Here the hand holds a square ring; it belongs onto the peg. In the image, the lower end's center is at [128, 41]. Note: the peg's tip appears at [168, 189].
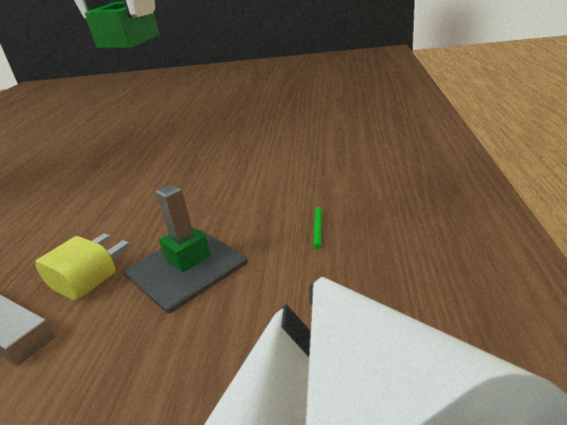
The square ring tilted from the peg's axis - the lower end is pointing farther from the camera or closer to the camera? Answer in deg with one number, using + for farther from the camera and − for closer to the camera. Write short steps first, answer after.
If it were straight, the square ring would be seen about 83° from end-on
It's seen about 78° from end-on
Its rear end leans 83 - 78 = 5° closer to the camera, so its lower end points farther from the camera
Answer: +5

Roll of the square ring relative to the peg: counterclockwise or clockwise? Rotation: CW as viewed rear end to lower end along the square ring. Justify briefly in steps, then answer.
Across its lower end, its midline runs from [111, 41] to [146, 41]
Matched to the peg, that would run from [118, 38] to [139, 43]
So it's rolled about 21° counterclockwise
Answer: Counterclockwise
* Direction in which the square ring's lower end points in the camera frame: [0.11, 0.80, 0.59]
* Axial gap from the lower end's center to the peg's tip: 87.7 mm
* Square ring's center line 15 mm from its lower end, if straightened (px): [119, 9]
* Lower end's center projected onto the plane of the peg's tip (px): [170, 187]
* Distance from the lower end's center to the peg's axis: 2.1 mm
